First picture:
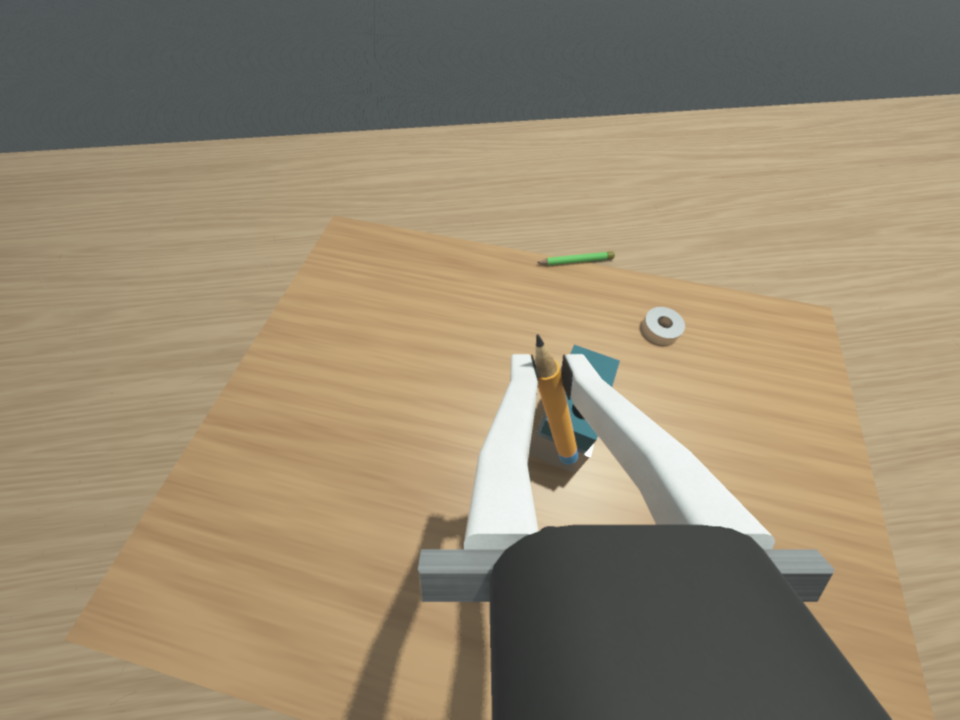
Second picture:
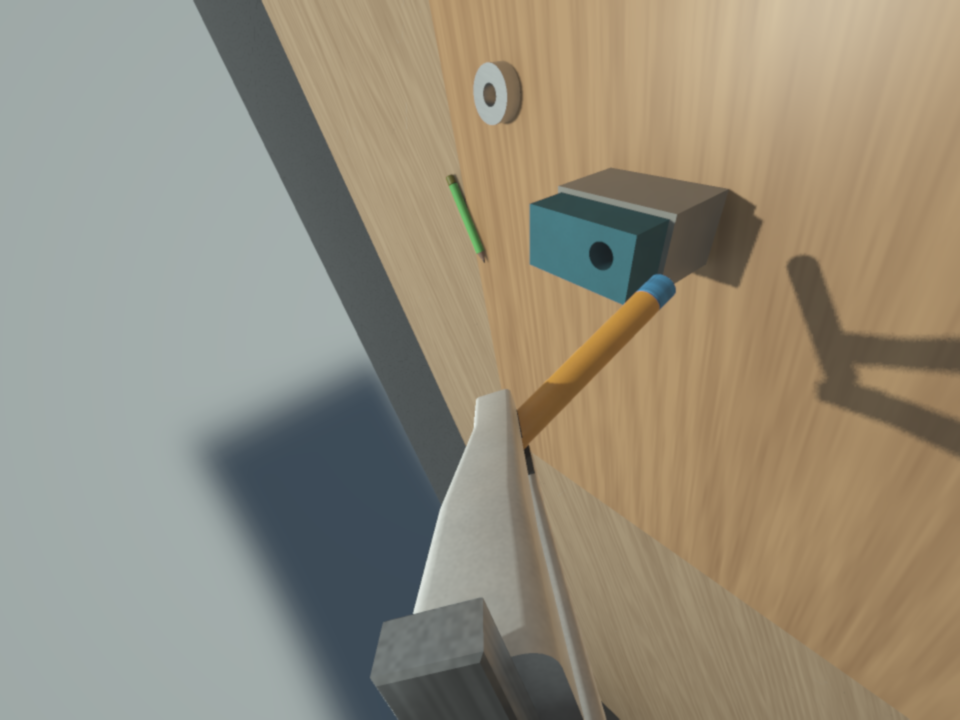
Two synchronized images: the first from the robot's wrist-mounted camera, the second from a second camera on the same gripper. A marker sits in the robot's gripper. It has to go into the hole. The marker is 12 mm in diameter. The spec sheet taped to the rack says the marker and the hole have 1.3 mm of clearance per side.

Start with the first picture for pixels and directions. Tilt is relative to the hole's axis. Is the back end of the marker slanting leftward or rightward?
It slants leftward.
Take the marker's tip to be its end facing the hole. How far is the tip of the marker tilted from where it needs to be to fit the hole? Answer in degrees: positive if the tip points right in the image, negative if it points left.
+17°
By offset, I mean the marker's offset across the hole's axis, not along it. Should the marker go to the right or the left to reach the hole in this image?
The right
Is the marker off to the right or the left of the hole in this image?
The left
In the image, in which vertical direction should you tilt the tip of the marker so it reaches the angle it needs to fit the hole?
Up
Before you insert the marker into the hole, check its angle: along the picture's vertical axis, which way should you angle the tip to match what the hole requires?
Up
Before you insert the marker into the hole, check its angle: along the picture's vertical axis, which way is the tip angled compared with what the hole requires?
Down
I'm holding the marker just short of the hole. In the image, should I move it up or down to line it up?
up
